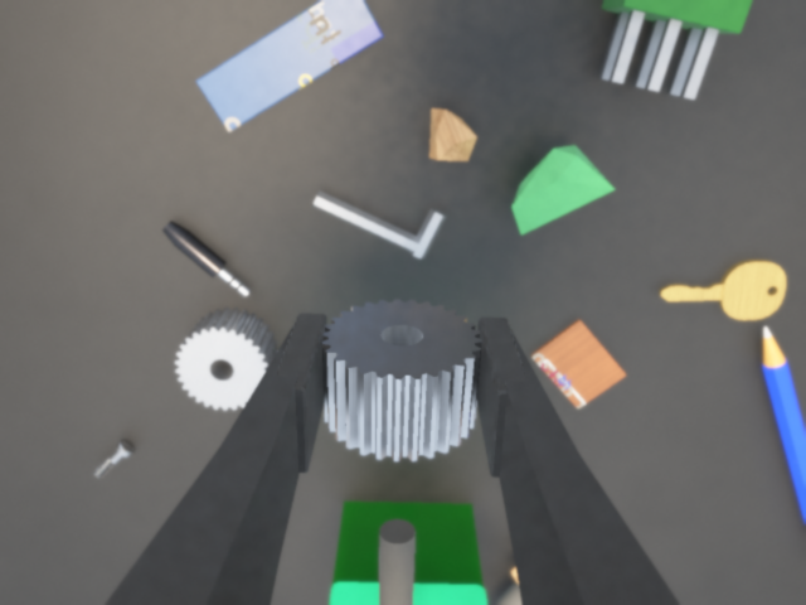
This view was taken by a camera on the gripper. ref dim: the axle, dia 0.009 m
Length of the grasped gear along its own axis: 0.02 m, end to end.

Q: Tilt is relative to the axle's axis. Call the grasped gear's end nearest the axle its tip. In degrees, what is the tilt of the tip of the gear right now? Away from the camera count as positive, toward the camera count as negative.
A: +5.3°

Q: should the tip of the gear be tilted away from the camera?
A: no
